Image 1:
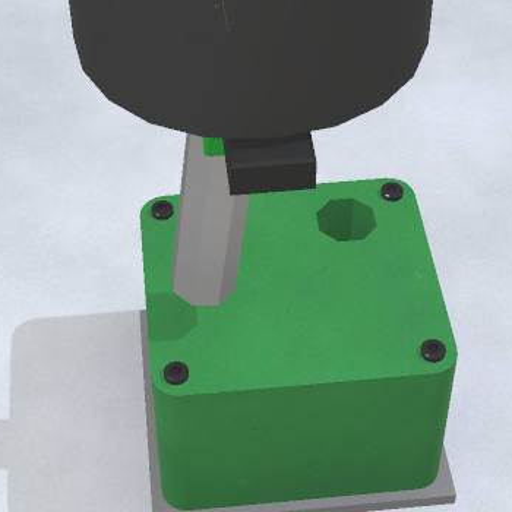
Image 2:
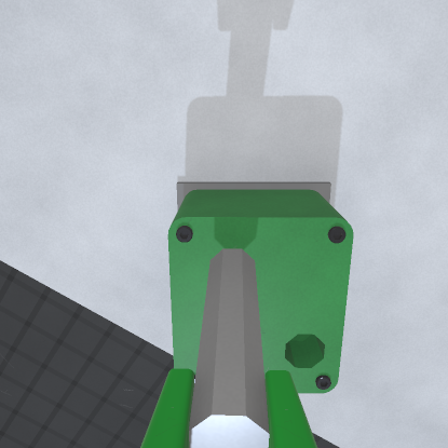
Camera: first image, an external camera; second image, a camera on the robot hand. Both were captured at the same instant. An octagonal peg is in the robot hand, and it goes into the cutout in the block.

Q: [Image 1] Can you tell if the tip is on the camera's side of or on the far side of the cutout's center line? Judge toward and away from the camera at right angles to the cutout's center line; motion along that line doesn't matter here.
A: Camera's side
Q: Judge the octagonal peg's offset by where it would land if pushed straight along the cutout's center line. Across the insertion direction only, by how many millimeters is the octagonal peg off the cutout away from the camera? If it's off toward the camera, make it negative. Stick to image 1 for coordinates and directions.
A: -30.4 mm
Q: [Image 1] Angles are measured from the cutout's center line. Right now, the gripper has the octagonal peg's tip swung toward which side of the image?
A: Left
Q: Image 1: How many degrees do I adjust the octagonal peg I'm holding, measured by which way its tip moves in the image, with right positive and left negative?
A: 7°
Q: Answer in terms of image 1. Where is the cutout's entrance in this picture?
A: (346, 219)
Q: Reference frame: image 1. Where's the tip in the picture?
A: (202, 281)
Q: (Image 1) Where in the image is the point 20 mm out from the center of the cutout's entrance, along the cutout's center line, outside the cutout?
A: (350, 159)
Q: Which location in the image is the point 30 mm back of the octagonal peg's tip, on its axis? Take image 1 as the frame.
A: (215, 184)
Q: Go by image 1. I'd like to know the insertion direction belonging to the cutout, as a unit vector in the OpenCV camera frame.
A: [0.02, 0.72, 0.70]
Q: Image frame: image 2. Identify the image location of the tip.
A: (232, 268)
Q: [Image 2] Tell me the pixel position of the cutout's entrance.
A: (304, 351)
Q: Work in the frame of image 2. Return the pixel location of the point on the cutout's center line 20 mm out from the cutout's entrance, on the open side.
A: (315, 387)
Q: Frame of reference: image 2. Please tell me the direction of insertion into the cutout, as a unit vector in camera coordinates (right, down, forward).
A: [0.04, -0.32, 0.95]
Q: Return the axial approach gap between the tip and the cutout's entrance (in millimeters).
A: 11.8 mm
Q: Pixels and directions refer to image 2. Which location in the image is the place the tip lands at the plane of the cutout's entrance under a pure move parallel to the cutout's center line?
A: (232, 255)
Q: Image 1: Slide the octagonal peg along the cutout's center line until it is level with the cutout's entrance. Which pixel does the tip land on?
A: (204, 316)
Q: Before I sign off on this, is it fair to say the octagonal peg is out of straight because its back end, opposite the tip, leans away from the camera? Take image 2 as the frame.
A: Yes
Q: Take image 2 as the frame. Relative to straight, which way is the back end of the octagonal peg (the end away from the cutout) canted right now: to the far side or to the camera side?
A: Far side
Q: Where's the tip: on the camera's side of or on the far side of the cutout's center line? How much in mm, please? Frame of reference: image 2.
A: Camera's side, 40.6 mm
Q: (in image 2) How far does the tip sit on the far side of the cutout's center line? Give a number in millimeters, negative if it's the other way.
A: -40.6
